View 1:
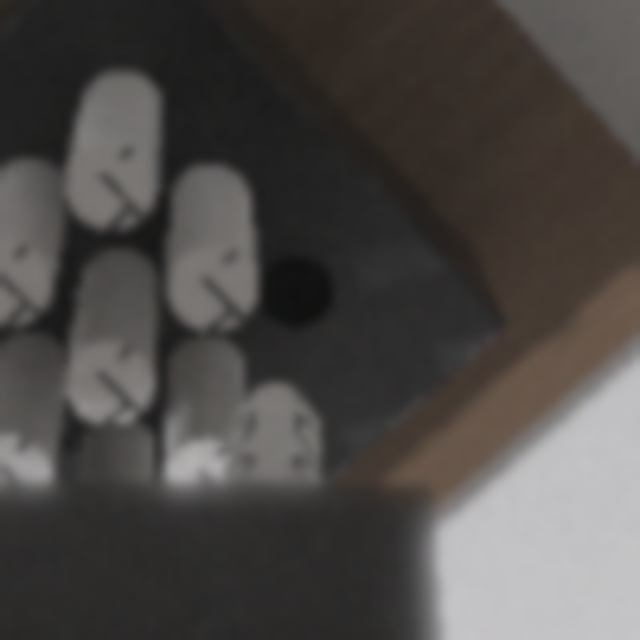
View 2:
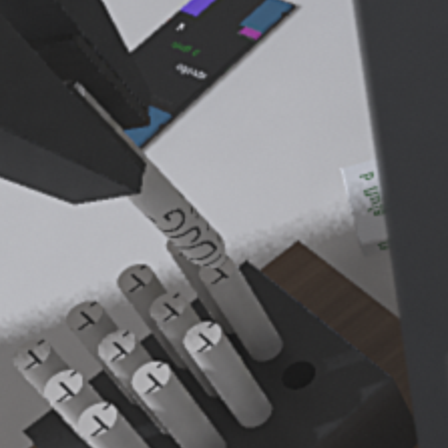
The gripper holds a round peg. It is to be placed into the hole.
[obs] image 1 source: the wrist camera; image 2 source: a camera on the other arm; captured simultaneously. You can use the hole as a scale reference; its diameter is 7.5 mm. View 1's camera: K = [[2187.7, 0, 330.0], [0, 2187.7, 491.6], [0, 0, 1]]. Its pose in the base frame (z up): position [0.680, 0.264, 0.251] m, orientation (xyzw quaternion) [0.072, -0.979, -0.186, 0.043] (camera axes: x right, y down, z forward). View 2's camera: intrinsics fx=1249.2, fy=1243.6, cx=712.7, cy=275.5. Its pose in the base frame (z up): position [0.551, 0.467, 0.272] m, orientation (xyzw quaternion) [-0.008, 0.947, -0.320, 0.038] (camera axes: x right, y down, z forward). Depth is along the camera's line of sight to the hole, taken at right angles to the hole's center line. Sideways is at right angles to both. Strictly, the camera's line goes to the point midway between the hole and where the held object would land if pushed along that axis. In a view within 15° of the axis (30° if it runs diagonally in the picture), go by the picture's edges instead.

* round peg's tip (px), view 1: (275, 408)

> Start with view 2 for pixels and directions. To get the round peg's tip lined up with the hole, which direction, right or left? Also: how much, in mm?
1.9 mm right

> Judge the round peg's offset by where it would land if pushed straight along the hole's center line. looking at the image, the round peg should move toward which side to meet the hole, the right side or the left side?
the right side
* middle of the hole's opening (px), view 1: (296, 292)
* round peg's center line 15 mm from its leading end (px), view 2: (179, 220)
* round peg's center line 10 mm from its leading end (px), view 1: (273, 472)
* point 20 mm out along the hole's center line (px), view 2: (266, 323)
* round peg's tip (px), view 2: (216, 258)

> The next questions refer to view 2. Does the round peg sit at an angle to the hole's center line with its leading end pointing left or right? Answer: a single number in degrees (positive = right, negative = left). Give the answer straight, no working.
8

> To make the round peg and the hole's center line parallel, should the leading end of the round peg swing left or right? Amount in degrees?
8° left
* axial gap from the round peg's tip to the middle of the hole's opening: 39.6 mm
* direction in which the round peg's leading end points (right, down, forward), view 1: [0.00, -0.52, 0.85]
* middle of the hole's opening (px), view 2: (298, 375)
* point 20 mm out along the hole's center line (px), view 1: (306, 356)
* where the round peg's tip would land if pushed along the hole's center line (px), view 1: (262, 271)
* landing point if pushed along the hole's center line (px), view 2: (284, 369)

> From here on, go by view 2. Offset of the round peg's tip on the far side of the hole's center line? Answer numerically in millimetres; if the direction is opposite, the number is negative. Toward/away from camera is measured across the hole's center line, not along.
3.5

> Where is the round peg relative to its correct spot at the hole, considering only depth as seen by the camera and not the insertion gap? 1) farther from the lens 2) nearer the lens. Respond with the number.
1

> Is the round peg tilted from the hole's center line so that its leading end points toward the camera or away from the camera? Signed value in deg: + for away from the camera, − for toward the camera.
7
